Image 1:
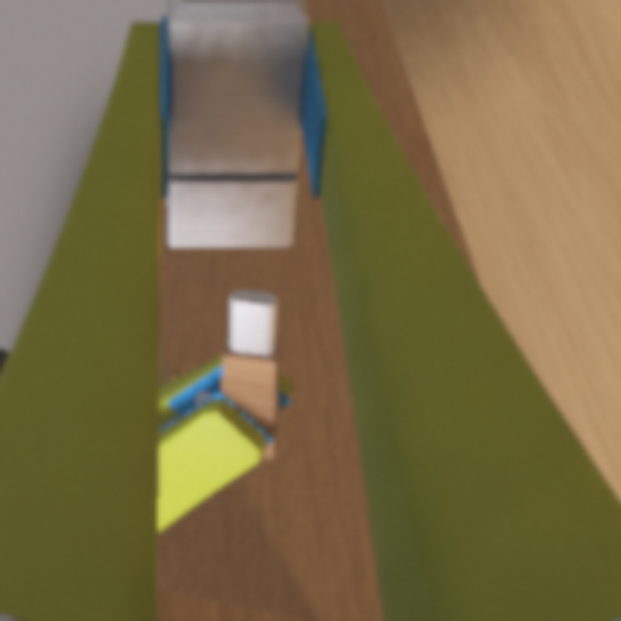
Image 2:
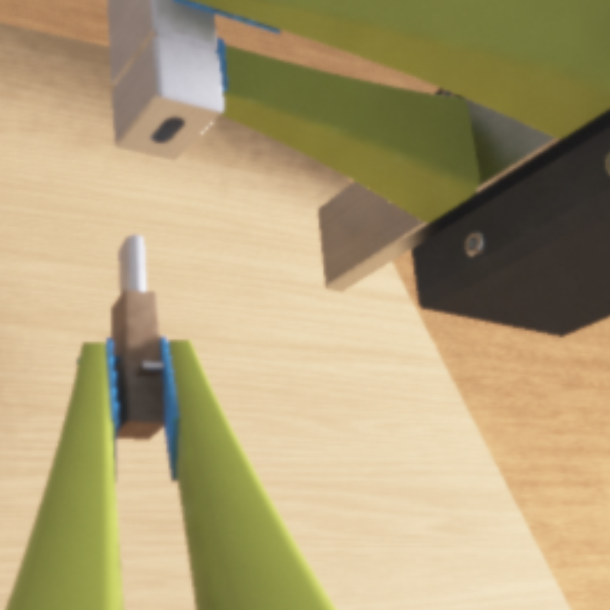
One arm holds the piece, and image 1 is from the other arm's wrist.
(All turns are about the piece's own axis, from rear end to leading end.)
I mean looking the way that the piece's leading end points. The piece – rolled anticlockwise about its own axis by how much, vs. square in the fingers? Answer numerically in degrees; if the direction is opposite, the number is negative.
-14.2

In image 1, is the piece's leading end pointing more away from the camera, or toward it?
toward

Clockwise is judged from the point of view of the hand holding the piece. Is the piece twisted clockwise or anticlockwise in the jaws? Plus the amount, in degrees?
clockwise, 14.2°

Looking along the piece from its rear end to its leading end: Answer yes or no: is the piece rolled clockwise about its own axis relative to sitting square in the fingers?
yes

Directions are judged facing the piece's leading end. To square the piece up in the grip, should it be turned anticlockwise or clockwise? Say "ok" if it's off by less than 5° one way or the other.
clockwise
